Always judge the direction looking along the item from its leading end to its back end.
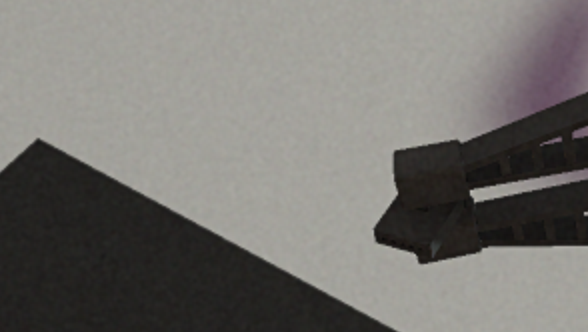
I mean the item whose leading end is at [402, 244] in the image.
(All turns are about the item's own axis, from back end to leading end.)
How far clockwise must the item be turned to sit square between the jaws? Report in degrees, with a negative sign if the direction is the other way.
-8
